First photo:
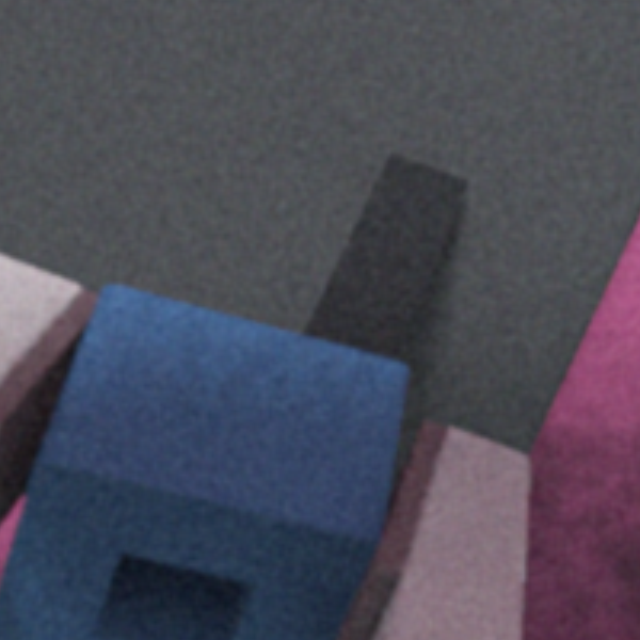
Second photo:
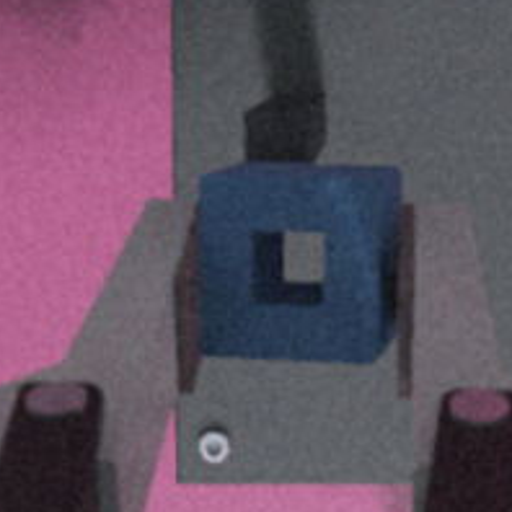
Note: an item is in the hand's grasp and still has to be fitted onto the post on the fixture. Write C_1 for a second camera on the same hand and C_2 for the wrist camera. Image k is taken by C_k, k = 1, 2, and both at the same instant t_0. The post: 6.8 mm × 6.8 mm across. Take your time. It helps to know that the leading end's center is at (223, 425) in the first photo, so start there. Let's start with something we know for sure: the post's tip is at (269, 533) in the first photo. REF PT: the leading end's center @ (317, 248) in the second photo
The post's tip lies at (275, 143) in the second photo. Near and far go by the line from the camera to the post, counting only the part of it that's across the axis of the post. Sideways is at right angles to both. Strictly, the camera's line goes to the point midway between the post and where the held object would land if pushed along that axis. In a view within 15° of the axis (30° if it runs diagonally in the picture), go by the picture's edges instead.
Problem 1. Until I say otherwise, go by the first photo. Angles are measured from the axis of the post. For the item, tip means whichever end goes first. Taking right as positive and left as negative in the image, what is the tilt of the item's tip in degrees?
-8°
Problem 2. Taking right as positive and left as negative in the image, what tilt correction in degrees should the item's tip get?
8°
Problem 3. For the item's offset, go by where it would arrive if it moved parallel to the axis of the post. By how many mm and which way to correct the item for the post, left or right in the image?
5.4 mm right
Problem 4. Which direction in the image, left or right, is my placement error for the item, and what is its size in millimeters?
Left, 5.4 mm
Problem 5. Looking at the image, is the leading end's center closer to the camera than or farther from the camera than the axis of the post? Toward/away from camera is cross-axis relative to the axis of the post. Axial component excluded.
closer
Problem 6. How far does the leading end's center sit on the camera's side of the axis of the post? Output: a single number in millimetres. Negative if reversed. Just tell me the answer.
10.5
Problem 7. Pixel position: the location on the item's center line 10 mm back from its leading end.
(188, 553)
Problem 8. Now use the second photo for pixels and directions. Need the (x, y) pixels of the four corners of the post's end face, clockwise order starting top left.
(243, 112), (306, 112), (306, 175), (244, 175)
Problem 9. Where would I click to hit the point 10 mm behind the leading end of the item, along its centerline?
(296, 262)
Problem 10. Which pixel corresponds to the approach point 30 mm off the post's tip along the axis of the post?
(244, 173)
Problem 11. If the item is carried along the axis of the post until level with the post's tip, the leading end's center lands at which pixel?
(319, 243)
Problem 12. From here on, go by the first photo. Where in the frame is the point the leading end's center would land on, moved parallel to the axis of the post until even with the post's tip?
(240, 391)
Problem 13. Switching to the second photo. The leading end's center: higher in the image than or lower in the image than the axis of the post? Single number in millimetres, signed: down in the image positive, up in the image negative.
10.8
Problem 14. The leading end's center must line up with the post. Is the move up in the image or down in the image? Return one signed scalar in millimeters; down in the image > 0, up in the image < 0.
-10.8
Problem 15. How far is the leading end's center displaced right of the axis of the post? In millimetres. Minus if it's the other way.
4.8
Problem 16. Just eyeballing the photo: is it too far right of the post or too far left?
It's too far right.
